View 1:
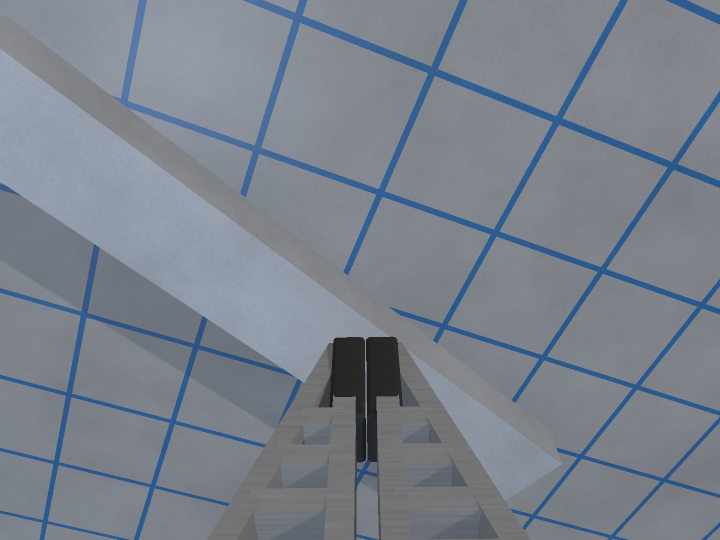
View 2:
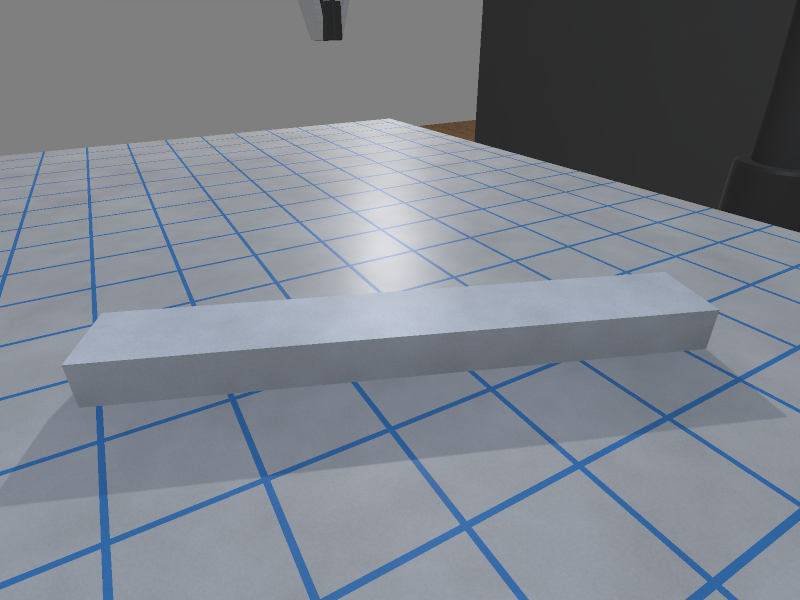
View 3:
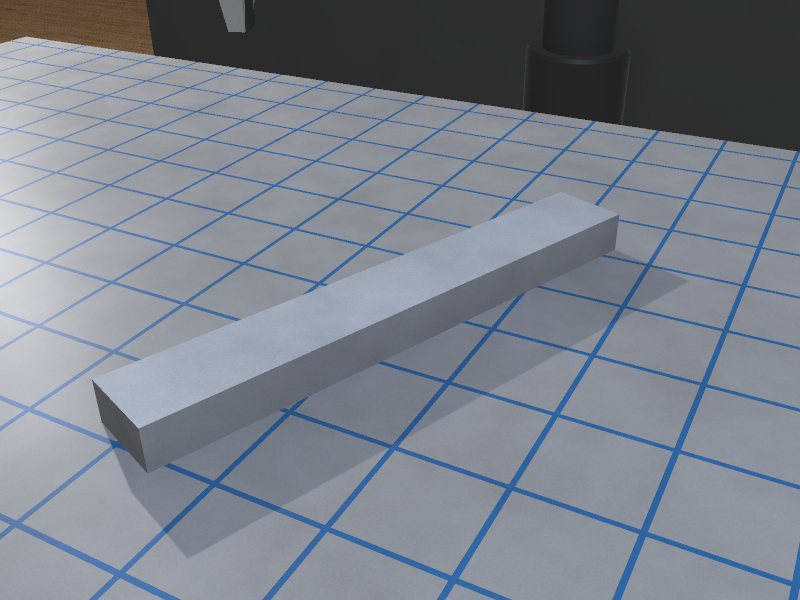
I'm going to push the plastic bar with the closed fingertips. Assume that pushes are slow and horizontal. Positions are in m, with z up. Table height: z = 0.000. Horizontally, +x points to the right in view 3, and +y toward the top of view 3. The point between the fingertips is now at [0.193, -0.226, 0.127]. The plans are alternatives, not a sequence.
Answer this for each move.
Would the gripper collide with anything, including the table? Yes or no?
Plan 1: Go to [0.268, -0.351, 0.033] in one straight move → No
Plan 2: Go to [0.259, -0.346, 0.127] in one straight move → No
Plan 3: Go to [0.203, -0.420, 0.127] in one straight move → No
